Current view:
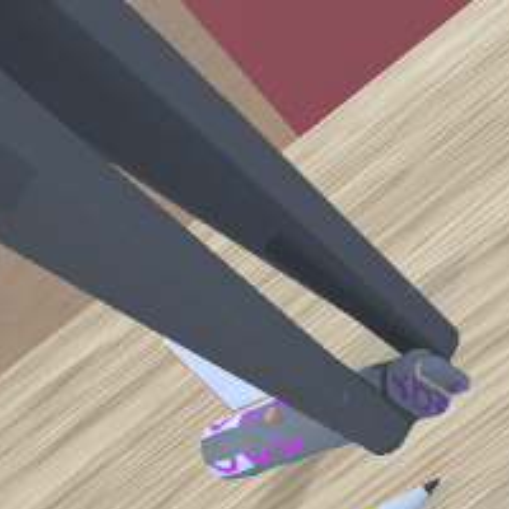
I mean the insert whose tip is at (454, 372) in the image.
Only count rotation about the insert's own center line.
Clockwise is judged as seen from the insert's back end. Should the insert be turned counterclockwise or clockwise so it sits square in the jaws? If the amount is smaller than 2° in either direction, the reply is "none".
Counterclockwise

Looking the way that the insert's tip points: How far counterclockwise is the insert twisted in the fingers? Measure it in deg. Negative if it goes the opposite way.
-17

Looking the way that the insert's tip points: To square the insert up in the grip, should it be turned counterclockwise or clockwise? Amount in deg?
Counterclockwise, 17°

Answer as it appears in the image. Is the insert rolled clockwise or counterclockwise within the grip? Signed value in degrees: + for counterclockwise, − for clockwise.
17

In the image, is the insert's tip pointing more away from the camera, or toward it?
Toward
